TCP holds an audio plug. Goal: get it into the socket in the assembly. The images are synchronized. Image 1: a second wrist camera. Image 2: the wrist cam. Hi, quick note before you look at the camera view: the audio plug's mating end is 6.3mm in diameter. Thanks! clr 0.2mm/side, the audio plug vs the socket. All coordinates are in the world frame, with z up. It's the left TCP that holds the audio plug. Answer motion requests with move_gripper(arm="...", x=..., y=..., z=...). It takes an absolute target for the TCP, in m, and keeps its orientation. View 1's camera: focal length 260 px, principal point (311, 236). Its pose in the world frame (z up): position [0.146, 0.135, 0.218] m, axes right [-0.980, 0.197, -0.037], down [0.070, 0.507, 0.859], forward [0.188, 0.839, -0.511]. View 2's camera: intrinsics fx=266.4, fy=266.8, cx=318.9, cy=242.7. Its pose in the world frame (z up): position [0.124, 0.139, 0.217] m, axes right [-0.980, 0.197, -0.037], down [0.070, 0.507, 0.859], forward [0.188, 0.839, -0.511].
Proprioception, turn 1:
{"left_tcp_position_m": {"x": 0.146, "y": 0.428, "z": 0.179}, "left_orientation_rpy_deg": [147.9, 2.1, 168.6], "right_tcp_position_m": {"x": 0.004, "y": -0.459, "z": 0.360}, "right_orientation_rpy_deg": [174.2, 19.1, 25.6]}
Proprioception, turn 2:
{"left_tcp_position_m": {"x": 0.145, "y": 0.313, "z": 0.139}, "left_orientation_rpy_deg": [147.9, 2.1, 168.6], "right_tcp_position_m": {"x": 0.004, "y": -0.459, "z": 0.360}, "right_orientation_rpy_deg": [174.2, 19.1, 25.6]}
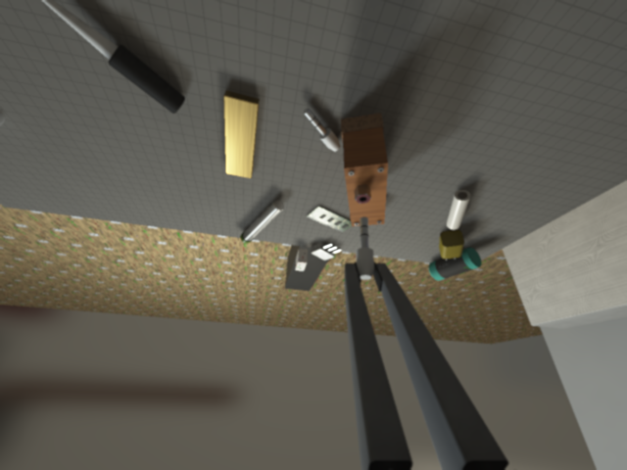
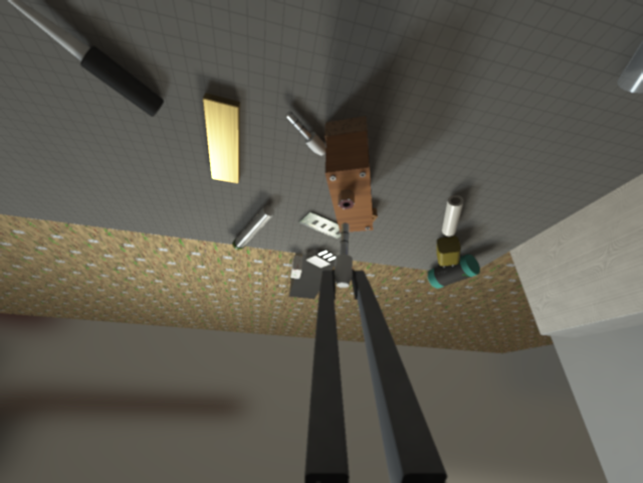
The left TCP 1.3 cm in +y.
move_gripper(arm="left", x=0.145, y=0.326, z=0.139)
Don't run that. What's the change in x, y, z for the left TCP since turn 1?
{"x": -0.001, "y": -0.115, "z": -0.040}
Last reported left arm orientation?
[147.9, 2.1, 168.6]
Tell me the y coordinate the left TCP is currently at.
0.313 m
